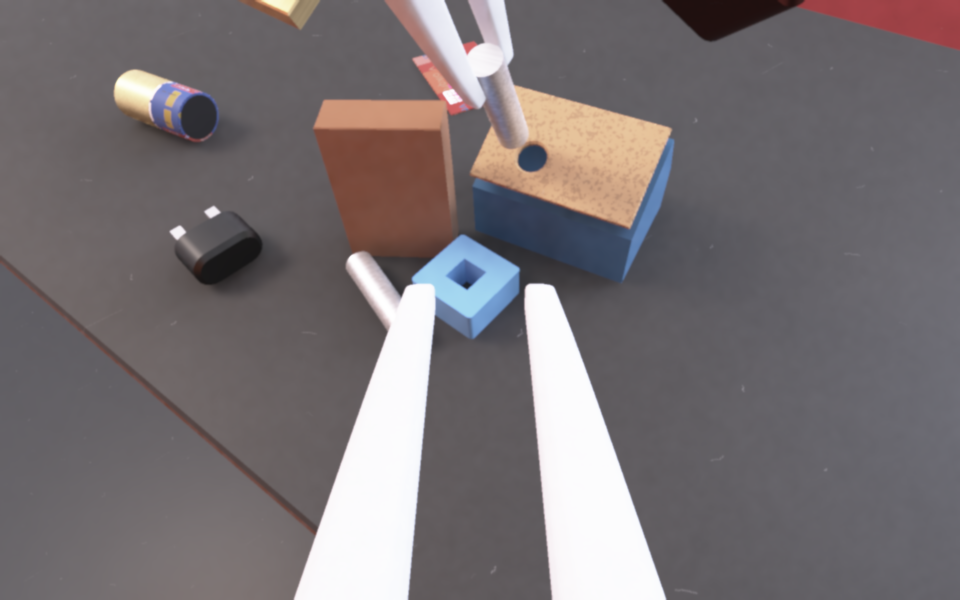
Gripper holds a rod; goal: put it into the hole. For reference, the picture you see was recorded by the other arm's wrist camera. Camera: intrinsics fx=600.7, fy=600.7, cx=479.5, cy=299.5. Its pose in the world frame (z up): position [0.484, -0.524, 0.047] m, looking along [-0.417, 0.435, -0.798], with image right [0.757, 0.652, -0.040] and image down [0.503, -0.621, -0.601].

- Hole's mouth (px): [531, 157]
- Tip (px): [513, 135]
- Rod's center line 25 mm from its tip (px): [502, 106]
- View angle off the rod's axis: 33°
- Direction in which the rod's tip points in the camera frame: [0.25, 0.26, 0.93]
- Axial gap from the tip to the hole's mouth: 16 mm

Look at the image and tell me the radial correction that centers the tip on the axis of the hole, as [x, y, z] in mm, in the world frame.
[7.7, 0.4, -0.6]

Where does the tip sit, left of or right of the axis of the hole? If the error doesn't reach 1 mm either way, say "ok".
Left

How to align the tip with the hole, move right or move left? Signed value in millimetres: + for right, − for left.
5

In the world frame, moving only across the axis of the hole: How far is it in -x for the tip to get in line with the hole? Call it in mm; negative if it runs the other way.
-8

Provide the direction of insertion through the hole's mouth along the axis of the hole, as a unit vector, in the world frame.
[-0.10, 0.44, -0.89]

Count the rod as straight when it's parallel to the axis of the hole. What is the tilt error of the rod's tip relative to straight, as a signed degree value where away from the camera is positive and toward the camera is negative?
-3°

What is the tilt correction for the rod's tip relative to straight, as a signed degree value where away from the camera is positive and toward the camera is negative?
+3°

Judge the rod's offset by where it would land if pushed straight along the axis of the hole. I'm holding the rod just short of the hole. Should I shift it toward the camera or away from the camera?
I should shift it toward the camera.

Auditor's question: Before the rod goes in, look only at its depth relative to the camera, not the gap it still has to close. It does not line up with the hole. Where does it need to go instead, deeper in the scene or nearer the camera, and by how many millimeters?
Nearer the camera, 6 mm
